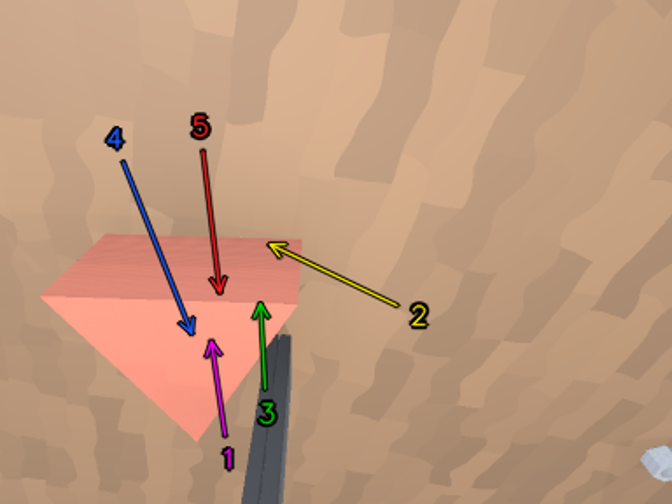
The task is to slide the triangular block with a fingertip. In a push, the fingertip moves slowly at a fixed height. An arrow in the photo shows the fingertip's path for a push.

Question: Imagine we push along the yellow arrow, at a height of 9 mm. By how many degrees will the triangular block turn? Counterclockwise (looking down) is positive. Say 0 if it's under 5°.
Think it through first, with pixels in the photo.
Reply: The push goes from (397, 305) to (270, 244).
In the photo, it goes mostly left.
The center of mass is at (196, 315). Projected to the push's height, it's at (201, 302).
The push's line passes above the center of mass.
Pushing left, above the center of mass, turns it counterclockwise.
Answer: 17
